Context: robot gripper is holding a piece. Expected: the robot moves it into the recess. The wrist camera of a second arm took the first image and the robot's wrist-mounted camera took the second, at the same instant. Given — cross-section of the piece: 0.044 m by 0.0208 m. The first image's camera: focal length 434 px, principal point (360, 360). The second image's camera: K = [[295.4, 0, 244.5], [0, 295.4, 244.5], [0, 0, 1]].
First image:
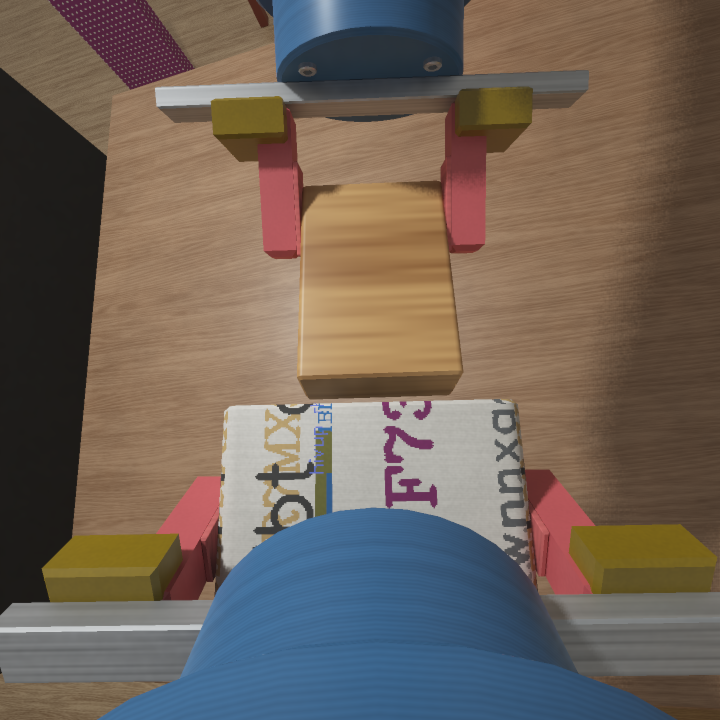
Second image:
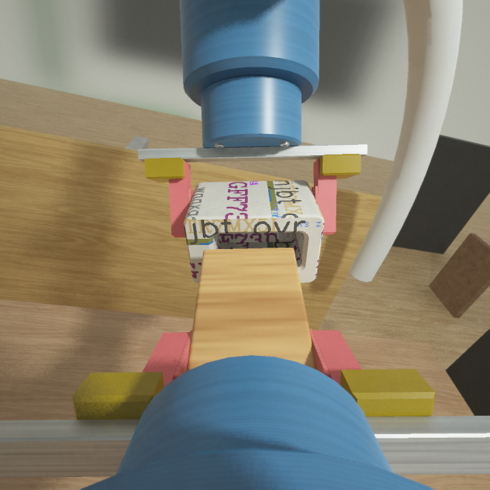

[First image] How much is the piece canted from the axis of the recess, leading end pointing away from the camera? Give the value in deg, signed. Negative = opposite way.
-7

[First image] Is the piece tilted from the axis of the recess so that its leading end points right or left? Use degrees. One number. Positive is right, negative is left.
0

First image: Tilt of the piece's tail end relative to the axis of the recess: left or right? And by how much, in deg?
0 degrees

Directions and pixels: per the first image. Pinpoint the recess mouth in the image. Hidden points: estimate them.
(361, 413)

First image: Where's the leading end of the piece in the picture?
(379, 388)

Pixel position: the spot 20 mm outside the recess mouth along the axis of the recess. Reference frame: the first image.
(360, 344)

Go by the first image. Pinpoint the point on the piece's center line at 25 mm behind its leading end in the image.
(376, 309)

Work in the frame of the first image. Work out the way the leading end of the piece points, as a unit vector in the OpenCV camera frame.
[0.02, 0.93, -0.36]

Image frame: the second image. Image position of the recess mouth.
(258, 253)

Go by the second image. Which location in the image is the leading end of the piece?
(248, 262)

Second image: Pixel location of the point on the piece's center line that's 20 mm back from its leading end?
(249, 293)

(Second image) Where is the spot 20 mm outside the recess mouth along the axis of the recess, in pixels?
(260, 279)

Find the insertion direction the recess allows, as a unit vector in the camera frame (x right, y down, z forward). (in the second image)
[0.00, -0.57, 0.82]

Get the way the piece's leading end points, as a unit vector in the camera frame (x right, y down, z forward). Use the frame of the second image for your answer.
[-0.01, -0.67, 0.74]

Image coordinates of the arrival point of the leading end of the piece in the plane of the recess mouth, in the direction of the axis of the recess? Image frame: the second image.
(248, 254)

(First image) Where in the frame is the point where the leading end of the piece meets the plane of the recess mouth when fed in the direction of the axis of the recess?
(380, 412)

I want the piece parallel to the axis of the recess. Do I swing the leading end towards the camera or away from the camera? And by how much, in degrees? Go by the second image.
7 degrees away

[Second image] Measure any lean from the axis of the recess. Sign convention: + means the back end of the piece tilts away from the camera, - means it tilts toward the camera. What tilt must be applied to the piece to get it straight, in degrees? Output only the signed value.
-7
